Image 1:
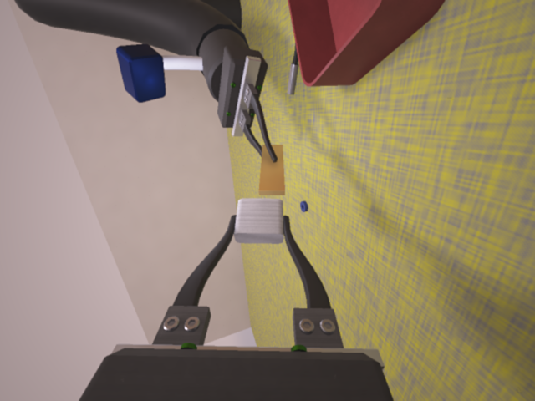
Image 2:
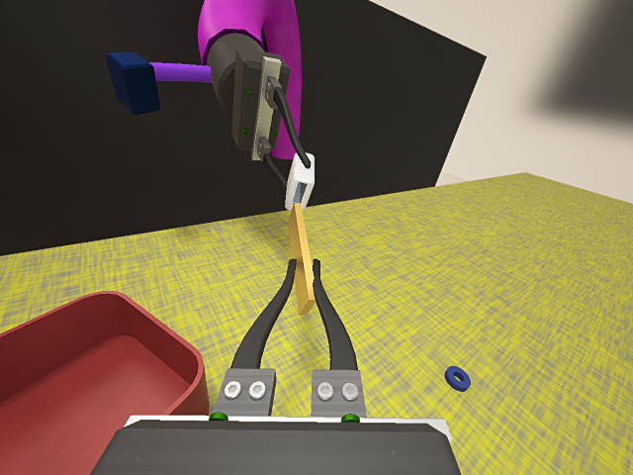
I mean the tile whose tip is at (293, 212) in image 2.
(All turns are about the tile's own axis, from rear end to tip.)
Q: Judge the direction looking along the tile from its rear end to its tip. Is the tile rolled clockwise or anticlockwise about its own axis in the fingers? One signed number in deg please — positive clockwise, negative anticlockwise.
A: 17.7
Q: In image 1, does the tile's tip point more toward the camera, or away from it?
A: Toward
